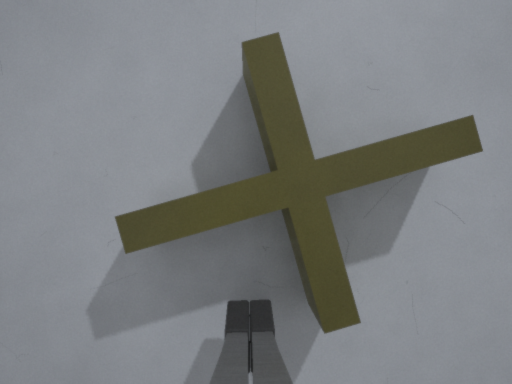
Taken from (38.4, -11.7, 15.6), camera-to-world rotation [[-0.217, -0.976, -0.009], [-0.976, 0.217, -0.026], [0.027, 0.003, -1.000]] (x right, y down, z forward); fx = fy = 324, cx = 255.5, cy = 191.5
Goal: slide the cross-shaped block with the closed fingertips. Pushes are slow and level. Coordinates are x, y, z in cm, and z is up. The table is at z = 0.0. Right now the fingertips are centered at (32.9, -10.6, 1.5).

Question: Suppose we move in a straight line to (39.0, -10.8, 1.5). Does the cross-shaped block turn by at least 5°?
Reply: Yes
